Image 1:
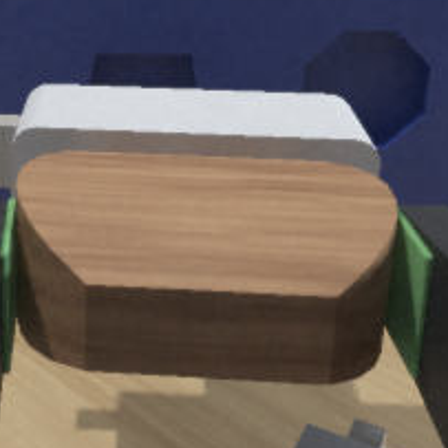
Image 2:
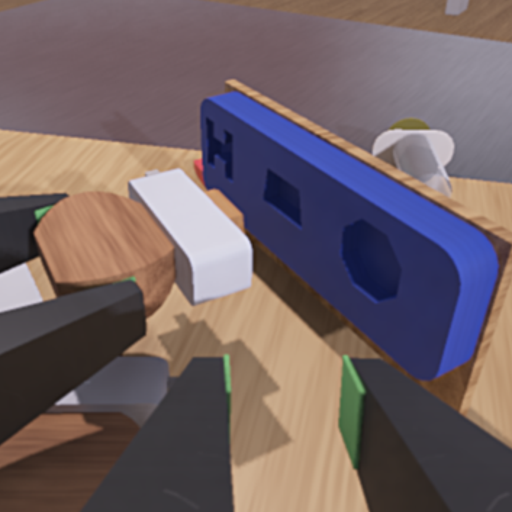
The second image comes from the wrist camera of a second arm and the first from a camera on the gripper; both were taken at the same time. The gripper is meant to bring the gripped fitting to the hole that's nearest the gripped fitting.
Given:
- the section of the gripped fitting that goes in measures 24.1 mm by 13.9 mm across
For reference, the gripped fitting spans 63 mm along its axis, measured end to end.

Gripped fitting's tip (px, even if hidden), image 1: [183, 124]
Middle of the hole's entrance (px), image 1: [142, 88]
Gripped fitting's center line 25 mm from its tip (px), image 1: [190, 185]
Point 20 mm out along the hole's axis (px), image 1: [147, 124]
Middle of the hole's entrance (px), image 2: [282, 196]
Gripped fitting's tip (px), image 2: [229, 218]
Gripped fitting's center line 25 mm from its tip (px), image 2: [162, 237]
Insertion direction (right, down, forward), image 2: [0.88, -0.29, 0.38]
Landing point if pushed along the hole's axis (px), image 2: [292, 197]
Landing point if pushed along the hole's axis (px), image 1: [172, 76]
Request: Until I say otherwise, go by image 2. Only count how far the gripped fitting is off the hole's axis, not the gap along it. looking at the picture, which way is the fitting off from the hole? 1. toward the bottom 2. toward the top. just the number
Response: 1
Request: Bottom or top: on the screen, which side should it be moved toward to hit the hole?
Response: top
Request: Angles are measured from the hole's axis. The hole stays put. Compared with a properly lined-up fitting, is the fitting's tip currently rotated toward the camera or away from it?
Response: The tip is rotated 2° toward the camera.
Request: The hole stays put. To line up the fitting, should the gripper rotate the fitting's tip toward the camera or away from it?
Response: Rotate the tip 2° away from the camera.
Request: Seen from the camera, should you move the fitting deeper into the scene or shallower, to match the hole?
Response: Deeper
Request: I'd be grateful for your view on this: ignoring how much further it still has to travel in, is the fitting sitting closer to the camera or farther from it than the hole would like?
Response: closer
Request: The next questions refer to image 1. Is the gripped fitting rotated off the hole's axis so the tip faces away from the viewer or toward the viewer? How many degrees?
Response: 1° away
